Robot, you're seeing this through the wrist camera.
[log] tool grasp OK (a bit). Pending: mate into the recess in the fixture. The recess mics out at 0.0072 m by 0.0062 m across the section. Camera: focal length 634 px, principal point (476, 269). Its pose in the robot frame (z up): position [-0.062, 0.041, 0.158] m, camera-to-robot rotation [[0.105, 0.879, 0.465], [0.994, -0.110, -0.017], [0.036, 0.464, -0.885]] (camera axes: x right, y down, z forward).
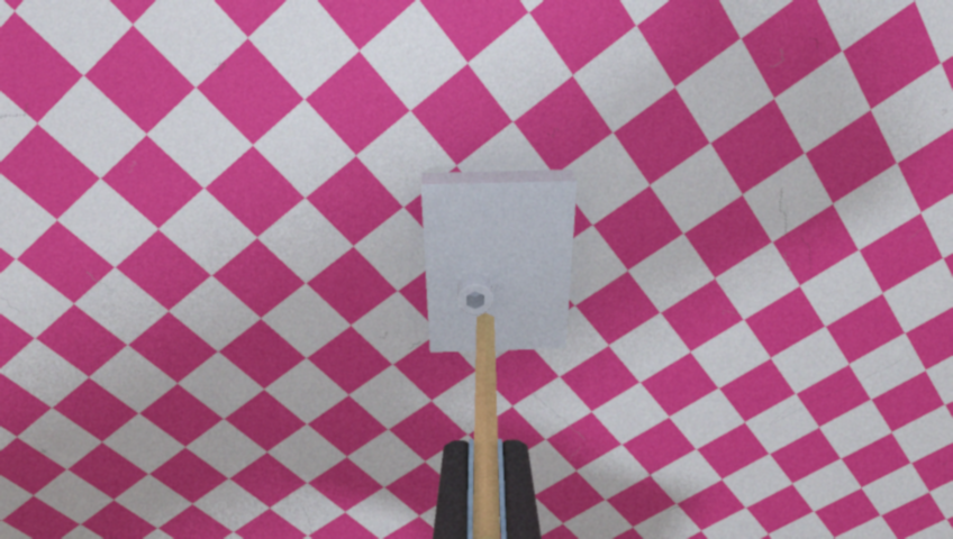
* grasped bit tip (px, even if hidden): (485, 320)
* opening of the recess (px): (475, 300)
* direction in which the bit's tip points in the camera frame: [0.01, -0.51, 0.86]

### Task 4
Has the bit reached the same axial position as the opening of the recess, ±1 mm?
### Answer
no
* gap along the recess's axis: 9 mm
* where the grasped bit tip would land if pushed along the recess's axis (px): (484, 306)
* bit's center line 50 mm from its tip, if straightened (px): (494, 423)

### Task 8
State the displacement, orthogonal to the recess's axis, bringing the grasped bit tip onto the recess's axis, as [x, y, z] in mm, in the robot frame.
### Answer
[-2.8, -2.7, 0.0]

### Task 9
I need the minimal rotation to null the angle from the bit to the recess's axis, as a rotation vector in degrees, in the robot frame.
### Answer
[-3, -3, 0]

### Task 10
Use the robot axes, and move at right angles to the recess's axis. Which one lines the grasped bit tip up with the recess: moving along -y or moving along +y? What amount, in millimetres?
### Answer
-y, 3 mm

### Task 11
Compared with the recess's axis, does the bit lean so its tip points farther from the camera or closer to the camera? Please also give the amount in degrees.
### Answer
closer, 3°

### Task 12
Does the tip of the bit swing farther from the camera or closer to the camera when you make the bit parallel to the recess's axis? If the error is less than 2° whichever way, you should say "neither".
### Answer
farther

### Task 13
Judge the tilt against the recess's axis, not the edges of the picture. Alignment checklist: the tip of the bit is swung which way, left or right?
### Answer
right

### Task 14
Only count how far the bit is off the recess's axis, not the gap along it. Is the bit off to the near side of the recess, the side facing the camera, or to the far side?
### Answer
far
